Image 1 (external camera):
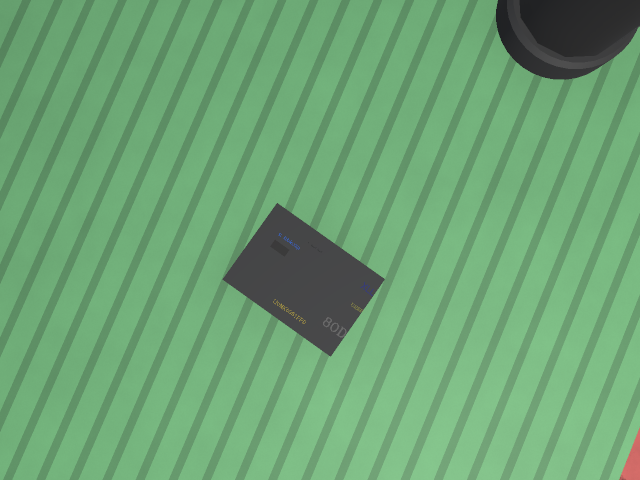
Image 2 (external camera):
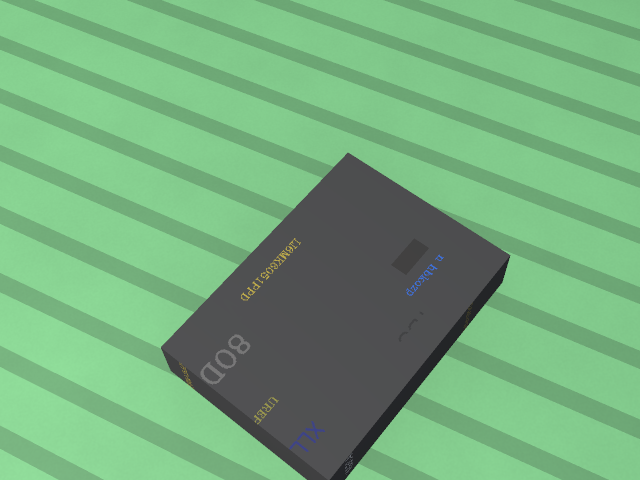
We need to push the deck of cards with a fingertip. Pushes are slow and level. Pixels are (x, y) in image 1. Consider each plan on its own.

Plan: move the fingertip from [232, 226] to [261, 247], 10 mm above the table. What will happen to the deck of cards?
It slides along with almost no turn.

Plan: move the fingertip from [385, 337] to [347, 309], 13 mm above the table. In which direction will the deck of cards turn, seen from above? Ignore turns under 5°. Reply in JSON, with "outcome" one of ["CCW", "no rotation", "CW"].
{"outcome": "no rotation"}

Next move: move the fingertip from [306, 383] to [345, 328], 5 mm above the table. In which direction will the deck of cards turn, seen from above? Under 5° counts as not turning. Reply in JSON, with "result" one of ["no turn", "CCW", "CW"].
{"result": "CCW"}

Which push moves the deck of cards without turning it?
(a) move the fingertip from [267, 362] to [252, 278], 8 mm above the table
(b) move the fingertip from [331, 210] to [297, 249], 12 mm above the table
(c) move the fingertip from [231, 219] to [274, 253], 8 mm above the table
(c)
